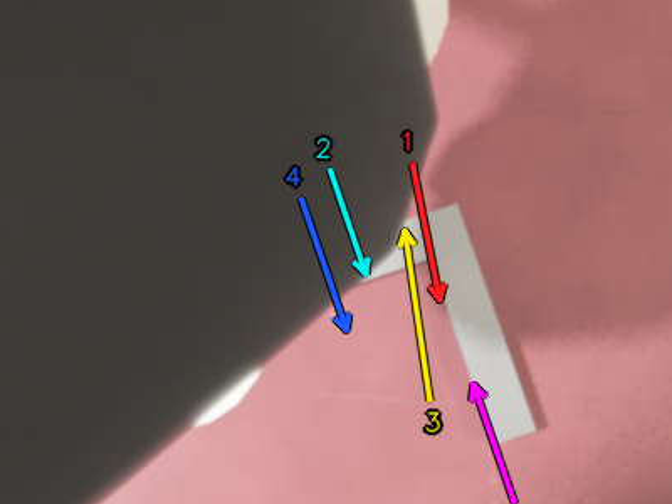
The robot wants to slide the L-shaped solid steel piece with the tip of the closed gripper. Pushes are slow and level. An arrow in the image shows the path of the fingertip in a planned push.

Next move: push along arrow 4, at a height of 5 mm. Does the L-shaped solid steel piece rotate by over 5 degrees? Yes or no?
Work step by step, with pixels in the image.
The push goes from (301, 199) to (346, 330).
In the image, it goes mostly down.
The center of mass is at (440, 301).
The push's line passes left of the center of mass.
Pushing down, left of the center of mass, turns it counterclockwise.
Answer: Yes
